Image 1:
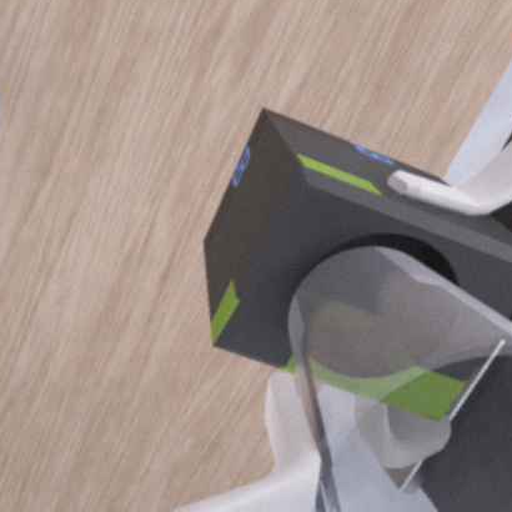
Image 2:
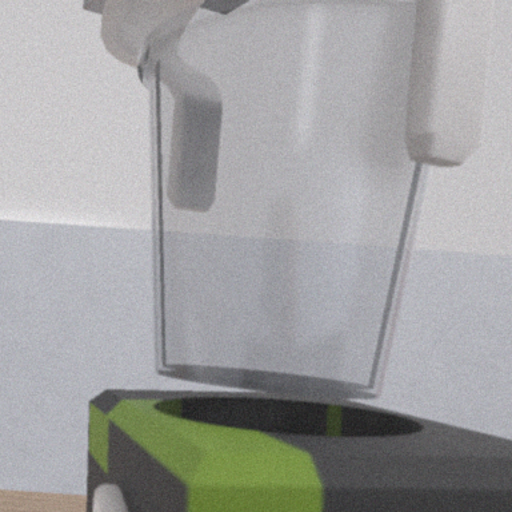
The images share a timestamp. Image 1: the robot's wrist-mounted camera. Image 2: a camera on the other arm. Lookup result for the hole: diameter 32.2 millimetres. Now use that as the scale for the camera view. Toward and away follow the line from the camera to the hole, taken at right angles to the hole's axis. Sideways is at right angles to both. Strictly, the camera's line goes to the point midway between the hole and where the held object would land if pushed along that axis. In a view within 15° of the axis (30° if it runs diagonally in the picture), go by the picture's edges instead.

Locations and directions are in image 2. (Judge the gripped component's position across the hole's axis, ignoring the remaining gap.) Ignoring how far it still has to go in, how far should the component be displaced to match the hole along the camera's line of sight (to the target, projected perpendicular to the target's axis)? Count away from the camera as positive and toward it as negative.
-2.6 mm
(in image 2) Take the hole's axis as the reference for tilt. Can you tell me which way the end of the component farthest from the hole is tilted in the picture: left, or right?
Right
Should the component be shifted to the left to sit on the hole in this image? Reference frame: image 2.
No
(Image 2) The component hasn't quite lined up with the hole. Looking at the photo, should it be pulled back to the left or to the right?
It should be pulled back to the right.
